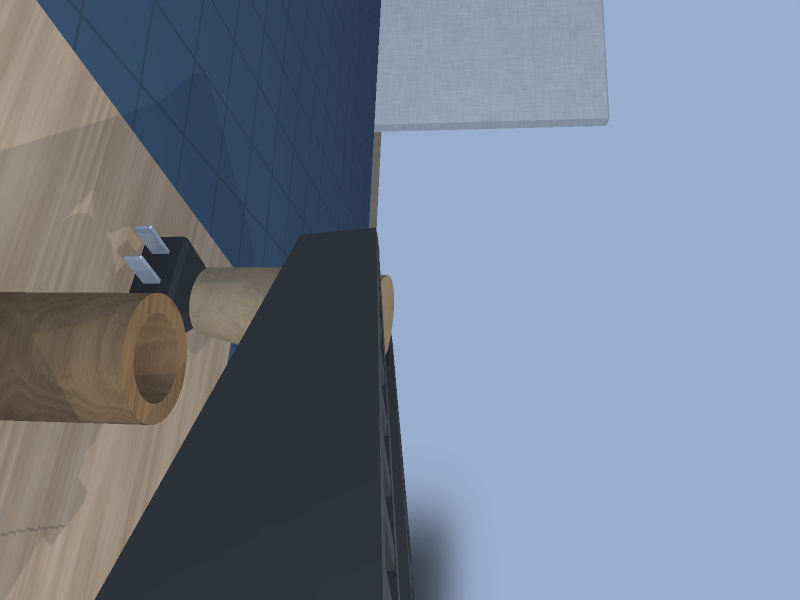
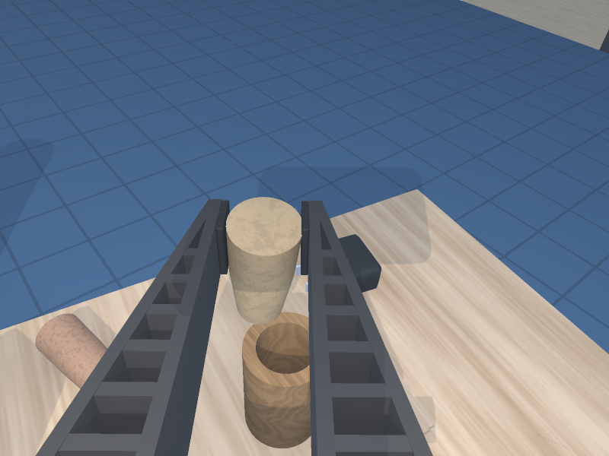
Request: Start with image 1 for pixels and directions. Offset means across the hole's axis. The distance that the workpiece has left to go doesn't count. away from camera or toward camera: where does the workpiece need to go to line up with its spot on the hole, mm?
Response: toward camera, 1.2 mm
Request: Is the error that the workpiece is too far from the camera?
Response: Yes
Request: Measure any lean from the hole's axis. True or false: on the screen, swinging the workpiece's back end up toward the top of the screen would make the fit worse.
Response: False
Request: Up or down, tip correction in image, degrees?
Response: Down 7°
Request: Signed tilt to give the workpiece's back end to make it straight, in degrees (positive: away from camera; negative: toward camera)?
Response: +4°
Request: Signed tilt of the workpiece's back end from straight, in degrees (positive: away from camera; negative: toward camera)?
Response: -4°
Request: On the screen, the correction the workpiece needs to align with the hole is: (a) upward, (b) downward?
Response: (b) downward
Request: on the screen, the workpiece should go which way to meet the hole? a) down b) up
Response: a
